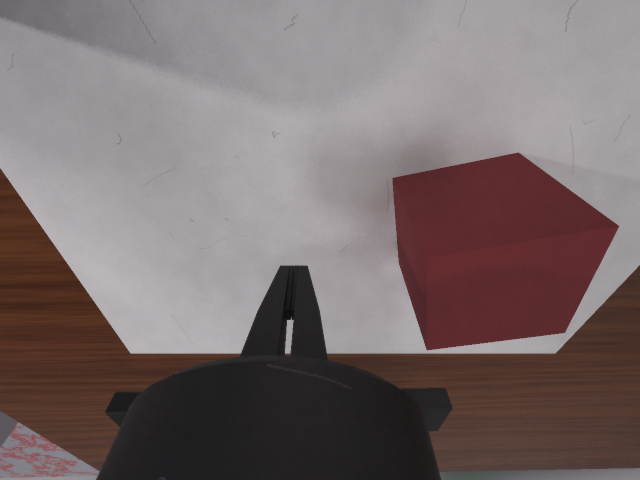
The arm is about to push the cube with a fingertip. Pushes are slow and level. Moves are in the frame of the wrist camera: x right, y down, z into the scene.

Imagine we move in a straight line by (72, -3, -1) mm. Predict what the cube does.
It slides, and turns clockwise by about 15° (seen from above).
